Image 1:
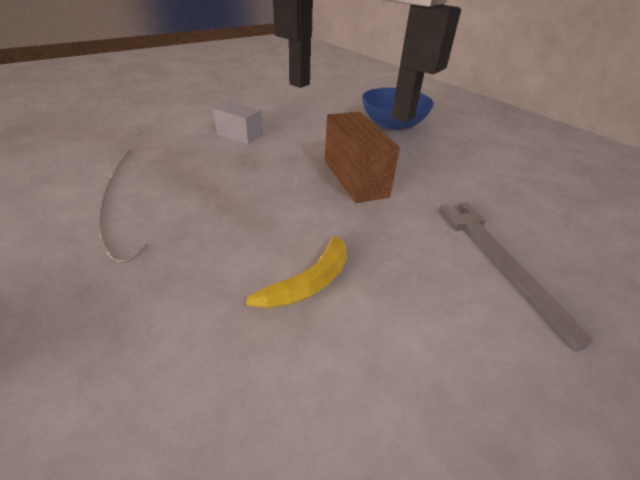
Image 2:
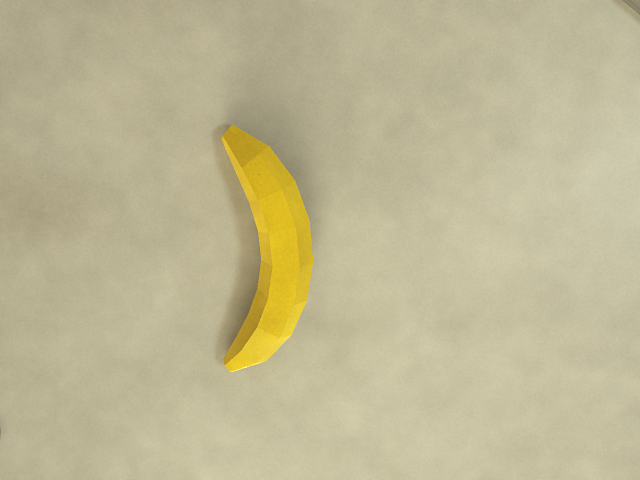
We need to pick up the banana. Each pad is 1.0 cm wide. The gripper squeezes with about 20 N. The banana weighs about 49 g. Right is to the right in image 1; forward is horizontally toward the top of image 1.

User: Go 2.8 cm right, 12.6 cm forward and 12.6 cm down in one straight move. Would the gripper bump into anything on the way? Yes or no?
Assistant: No
